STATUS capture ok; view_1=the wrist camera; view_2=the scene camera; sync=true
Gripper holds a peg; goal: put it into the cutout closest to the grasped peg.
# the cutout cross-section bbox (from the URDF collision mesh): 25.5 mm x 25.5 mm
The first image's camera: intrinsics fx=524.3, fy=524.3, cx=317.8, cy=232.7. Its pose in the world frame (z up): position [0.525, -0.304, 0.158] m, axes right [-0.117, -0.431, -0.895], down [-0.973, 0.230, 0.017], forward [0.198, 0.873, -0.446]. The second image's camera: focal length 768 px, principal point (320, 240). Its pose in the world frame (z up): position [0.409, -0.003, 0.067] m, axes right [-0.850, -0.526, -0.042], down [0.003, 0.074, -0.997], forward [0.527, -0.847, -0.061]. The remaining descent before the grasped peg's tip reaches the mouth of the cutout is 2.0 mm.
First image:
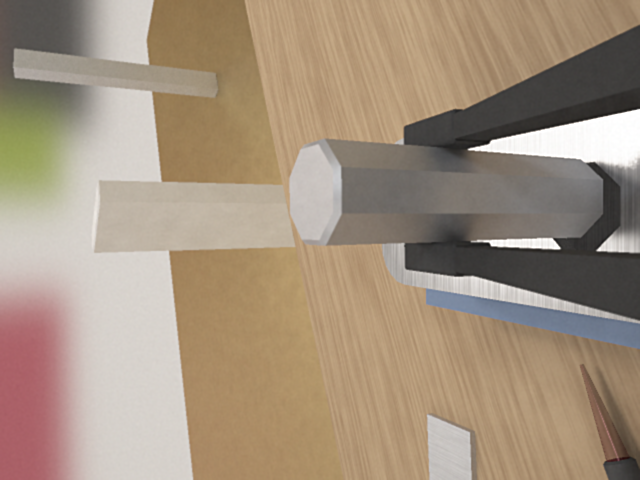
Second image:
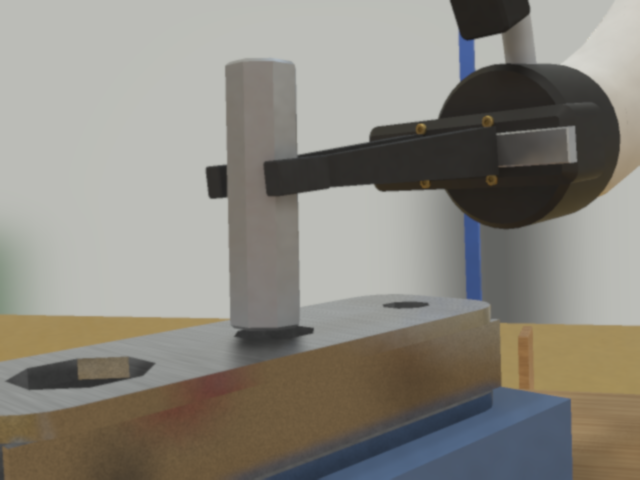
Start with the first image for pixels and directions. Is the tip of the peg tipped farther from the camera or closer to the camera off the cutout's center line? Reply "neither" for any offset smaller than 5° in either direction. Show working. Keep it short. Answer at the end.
If it were straight, the peg would be seen about 38° from end-on
It's seen about 36° from end-on
Its back end leans 38 - 36 = 2° closer to the camera, so its tip points farther from the camera
Final answer: neither
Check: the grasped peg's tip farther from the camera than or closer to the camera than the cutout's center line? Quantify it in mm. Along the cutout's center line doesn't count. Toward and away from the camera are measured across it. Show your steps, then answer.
The first image: tip at (569, 198), cutout at (578, 207)
The second image: tip at (265, 326), cutout at (274, 332)
Let g be the gap along the axis, d the offset away from the first image's camera, and s the offset downward in the first image
s ≈ -2.5 mm
In the first image it looks 2.4 mm out along the axis: 0.6 g + 0.8 d + 0.01 s = 2.4
In the second image it looks 2.1 mm out along the axis: 0.98 g - 0.11 d - 0.14 s = 2.1
Solving: g = 2.0 mm, d = 1.6 mm
Final answer: farther, 1.6 mm
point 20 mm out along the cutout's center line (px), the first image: (528, 207)
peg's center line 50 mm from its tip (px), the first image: (436, 196)
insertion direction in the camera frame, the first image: [0.89, -0.02, 0.45]
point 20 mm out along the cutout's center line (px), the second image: (271, 271)
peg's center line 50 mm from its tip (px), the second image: (263, 173)
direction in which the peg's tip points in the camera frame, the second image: [0.02, 1.00, 0.04]
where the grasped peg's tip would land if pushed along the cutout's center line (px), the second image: (266, 332)
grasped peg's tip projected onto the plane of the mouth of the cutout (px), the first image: (573, 198)
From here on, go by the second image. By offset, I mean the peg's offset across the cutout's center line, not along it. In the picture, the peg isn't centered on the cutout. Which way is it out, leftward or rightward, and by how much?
Leftward, 2.8 mm
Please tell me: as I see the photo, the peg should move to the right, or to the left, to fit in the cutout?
To the right
